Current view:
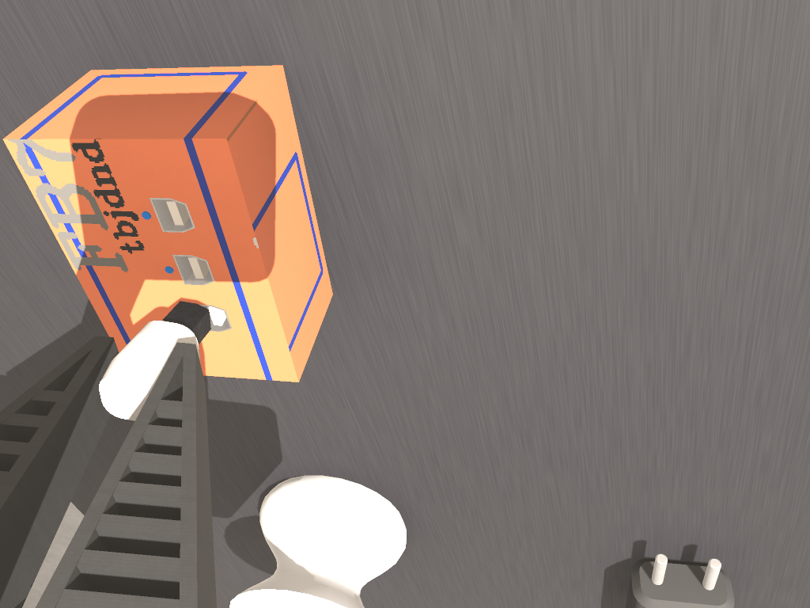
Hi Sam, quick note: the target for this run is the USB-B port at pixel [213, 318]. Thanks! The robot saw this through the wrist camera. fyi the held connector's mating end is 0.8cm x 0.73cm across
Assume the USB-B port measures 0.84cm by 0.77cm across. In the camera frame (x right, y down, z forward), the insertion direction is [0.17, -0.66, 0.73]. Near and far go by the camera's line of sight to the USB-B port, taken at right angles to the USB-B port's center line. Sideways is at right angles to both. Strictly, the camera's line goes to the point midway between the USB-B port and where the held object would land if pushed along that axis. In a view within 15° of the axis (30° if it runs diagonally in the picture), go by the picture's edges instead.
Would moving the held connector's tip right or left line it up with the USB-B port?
right
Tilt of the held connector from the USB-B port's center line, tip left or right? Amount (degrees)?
right, 6°
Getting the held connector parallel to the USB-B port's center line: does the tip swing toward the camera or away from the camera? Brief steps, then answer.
If it were straight, the held connector would be seen about 51° from end-on
It's seen about 42° from end-on
Its rear end leans 51 - 42 = 9° toward the camera, so its tip points away from the camera
So: toward
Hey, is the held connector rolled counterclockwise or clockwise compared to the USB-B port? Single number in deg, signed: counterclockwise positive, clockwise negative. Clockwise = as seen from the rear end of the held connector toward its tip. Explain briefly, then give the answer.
Across its tip, its midline runs from (182, 314) to (210, 319)
Matched to the USB-B port, that would run from (182, 316) to (210, 317)
So it's rolled about 8° clockwise
So: -8
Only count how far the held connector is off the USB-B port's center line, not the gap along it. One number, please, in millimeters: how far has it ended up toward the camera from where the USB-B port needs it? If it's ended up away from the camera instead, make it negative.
+4.2 mm
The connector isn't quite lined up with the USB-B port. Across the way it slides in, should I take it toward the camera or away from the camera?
away
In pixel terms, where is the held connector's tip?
(196, 316)
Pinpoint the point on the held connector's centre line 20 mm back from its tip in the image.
(155, 364)
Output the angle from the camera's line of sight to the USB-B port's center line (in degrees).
50°
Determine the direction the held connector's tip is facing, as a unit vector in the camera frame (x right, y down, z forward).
[0.18, -0.50, 0.84]
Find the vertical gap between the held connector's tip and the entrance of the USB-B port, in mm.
5.4 mm
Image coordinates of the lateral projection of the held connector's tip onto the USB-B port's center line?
(204, 333)
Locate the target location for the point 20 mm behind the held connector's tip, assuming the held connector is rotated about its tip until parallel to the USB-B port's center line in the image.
(160, 377)
